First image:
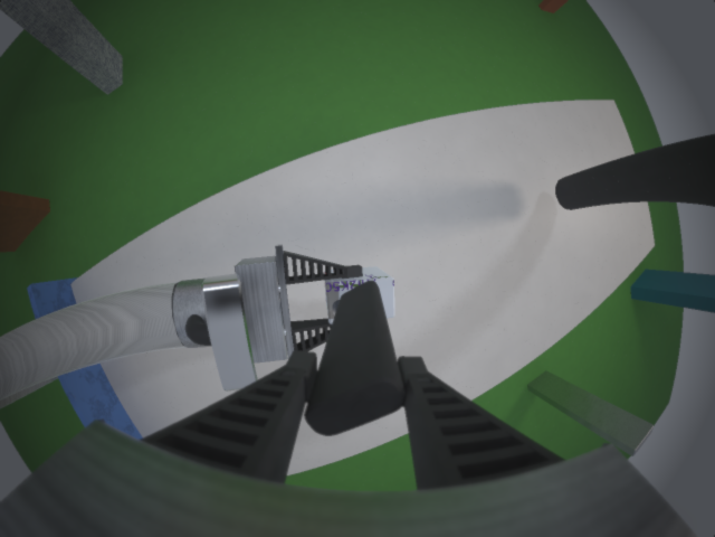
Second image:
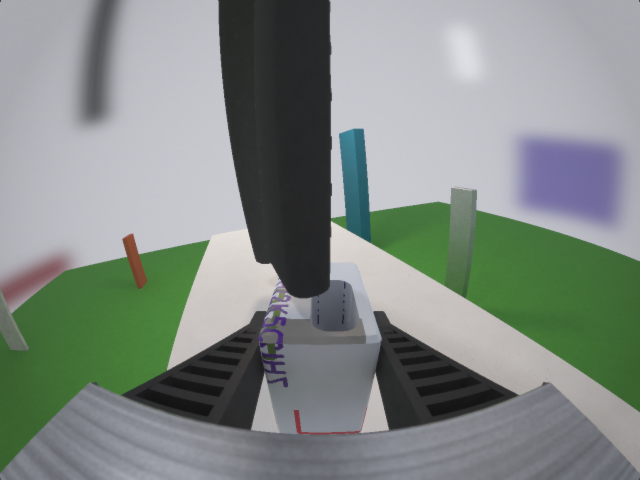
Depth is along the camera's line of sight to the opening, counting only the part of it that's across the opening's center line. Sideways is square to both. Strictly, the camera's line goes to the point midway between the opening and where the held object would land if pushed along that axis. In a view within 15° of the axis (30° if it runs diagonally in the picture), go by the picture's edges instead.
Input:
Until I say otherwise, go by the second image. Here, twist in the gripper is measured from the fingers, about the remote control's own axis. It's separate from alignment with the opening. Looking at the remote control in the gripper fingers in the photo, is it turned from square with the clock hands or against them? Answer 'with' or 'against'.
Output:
against

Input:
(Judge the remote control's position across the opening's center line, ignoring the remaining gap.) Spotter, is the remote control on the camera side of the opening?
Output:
No

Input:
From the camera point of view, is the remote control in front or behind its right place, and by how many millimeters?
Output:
Behind, 5.3 mm

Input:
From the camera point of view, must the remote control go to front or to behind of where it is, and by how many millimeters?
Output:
To front, 5.3 mm

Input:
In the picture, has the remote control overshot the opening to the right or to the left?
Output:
It has overshot to the left.

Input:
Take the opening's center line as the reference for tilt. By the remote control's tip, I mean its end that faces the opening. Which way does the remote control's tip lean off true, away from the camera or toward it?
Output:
Away

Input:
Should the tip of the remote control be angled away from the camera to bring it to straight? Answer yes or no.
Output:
no

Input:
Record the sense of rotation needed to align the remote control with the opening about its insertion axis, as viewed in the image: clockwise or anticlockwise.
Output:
clockwise
